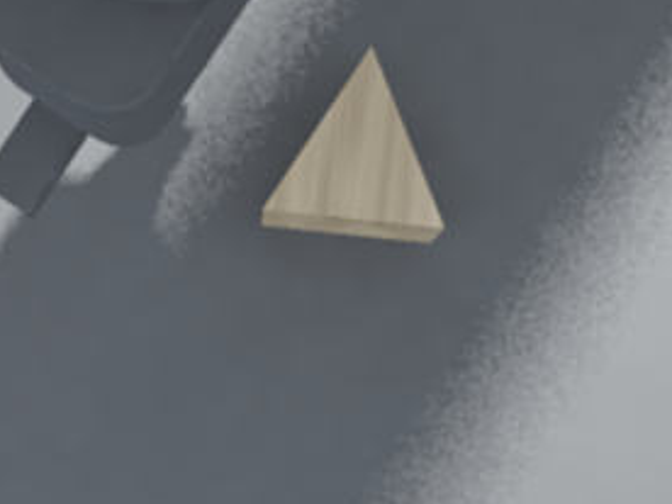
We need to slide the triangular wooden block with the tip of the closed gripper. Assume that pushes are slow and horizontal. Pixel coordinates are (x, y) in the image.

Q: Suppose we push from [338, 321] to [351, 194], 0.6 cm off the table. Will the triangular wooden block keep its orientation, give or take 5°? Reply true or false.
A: true
